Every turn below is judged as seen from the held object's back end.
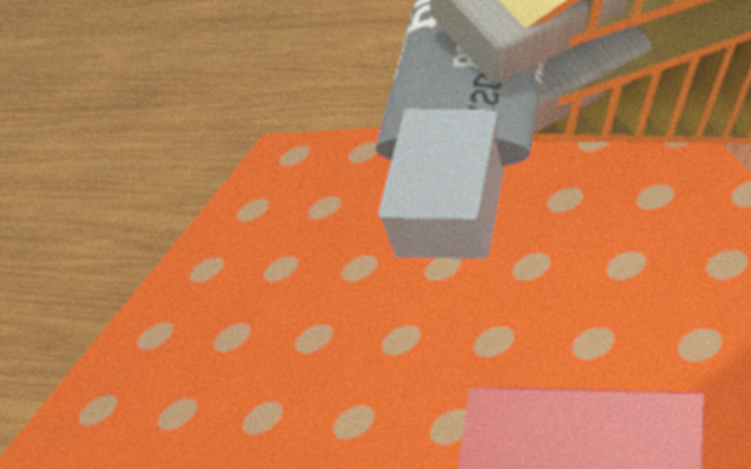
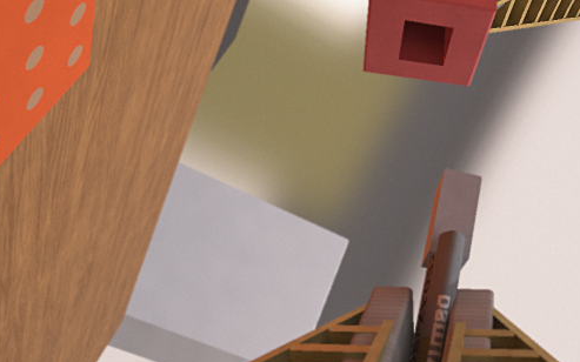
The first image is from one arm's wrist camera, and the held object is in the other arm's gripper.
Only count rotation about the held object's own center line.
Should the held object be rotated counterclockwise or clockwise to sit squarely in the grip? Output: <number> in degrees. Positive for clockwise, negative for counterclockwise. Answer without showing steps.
-14
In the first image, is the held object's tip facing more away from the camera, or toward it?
Toward
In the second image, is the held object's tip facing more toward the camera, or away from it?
Away
